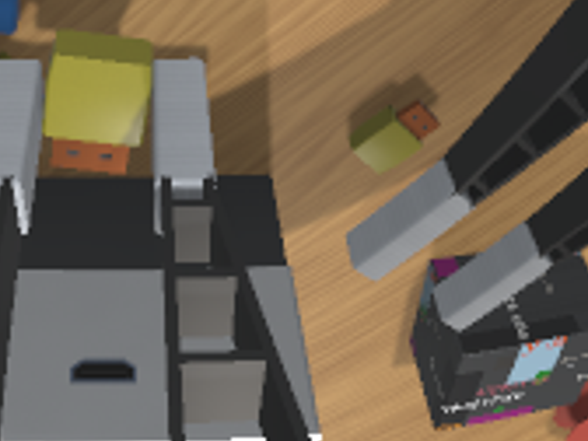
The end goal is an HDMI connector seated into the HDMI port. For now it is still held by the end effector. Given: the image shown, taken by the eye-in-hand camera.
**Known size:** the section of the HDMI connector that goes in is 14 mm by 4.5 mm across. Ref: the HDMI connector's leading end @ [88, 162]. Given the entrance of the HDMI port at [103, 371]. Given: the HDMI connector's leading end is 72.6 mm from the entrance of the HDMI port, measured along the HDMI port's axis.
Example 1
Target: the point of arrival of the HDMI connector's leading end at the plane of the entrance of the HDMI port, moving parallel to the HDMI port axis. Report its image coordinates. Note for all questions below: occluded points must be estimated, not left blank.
[109, 370]

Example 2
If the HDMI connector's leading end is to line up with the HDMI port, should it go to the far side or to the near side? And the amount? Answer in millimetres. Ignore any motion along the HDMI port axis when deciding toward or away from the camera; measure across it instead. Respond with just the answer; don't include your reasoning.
0.1 mm to the near side

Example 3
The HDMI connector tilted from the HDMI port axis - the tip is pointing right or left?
left

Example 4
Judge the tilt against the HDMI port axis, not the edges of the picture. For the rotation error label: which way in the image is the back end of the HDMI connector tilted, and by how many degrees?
Right, 9°

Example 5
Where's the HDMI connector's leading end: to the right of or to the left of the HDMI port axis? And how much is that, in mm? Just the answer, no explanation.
1.4 mm right

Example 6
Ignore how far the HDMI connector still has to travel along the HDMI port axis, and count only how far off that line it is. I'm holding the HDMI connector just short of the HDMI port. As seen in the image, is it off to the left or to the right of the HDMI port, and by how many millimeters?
To the right, 1.4 mm
